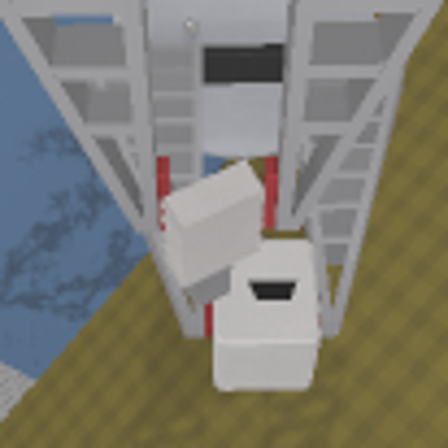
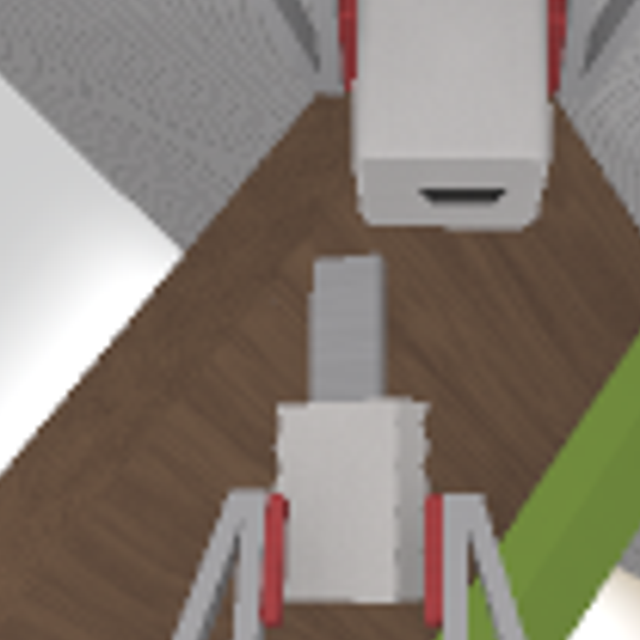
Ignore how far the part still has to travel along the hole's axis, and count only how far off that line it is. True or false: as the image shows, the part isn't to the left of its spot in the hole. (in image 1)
False
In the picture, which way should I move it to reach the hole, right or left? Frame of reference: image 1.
right
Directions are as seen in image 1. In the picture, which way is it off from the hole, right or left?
left
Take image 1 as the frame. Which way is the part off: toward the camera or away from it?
Toward the camera, 5 mm.
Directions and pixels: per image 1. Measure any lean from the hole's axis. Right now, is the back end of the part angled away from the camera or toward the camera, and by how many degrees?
Toward the camera, 6 degrees
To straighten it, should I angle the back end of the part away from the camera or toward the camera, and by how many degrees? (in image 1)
Away from the camera, 6 degrees
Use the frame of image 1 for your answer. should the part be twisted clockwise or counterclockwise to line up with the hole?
clockwise
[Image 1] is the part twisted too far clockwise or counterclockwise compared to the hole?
counterclockwise
